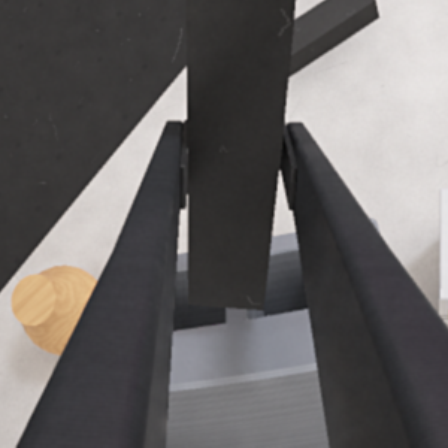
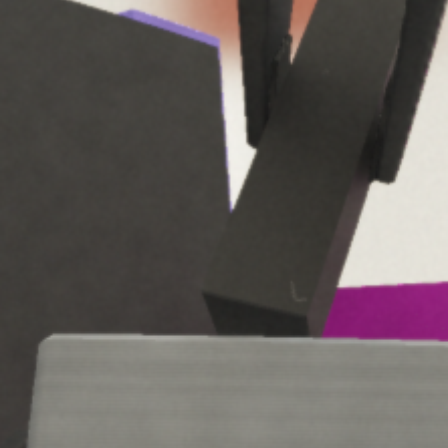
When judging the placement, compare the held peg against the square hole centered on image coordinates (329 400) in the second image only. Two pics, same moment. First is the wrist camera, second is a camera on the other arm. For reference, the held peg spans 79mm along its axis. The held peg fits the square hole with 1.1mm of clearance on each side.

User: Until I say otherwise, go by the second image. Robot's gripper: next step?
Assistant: Swing the held peg's rear end 16 degrees left, pivoting on its tip. Twist it 5 degrees counterclockwise, as seen from its rear end. Move the held peg 10.4 mm right and 4.8 mm farther from the camera. Then guide it straight in.
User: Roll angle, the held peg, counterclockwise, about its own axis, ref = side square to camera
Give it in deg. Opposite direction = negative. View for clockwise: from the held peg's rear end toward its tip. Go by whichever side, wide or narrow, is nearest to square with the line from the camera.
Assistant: -14
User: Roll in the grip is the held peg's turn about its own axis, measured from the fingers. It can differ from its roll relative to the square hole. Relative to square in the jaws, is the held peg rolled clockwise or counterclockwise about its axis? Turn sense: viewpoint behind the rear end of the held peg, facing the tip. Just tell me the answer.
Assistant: clockwise
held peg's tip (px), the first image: [228, 280]
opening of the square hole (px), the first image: [283, 280]
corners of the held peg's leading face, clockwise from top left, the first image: [196, 250], [266, 256], [263, 311], [188, 305]
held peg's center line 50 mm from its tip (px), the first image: [238, 84]
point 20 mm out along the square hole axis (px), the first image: [264, 221]
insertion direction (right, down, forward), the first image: [0.27, 0.80, 0.54]
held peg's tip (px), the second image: [258, 328]
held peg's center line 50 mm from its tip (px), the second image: [351, 70]
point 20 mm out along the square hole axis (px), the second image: [329, 277]
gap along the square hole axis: 9.2 mm
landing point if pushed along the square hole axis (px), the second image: [256, 387]
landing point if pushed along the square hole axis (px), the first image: [238, 305]
